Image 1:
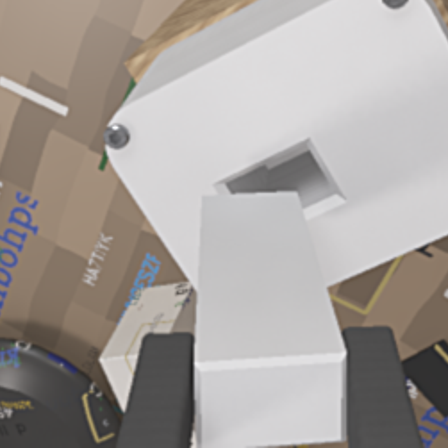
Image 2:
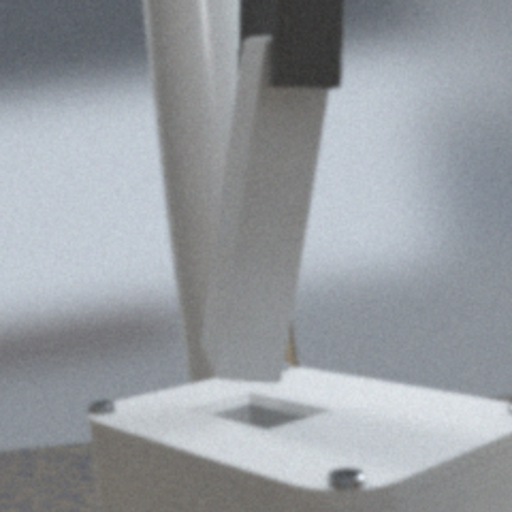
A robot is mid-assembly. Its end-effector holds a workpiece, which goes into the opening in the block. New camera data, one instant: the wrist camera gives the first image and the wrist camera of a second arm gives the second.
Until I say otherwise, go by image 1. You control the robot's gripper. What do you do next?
Swing the workpiece's tail end 8° to the left and 11° further from the camera, pivoting on its tip. Turn it 29° anticlockwise, as seen from its tail end. Move the workpiece 5.5 mm to the right and 3.6 mm nearer to the camera. Then slide it straight in.
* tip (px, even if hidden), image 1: [250, 221]
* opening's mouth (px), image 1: [279, 192]
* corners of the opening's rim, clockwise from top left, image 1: [223, 187], [306, 147], [336, 198], [253, 236]
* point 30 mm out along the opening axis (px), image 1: [266, 265]
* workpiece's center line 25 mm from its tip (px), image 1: [255, 268]
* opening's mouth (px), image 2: [257, 409]
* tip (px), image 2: [238, 364]
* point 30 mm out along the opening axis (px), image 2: [250, 270]
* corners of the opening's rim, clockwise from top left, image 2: [197, 408], [249, 395], [320, 410], [268, 425]
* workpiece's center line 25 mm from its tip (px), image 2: [255, 254]
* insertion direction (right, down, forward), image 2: [0.05, 0.98, 0.22]
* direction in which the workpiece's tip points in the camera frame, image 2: [-0.15, 0.93, 0.34]
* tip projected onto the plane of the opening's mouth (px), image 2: [241, 404]
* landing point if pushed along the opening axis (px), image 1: [254, 201]
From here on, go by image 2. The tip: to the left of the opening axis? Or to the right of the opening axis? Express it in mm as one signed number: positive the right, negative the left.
-3.6
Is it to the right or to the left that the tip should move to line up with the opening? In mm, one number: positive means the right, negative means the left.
3.6
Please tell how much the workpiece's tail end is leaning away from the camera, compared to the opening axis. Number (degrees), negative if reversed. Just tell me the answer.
-8
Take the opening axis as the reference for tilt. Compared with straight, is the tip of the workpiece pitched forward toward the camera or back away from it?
The tip is pitched back away from the camera.
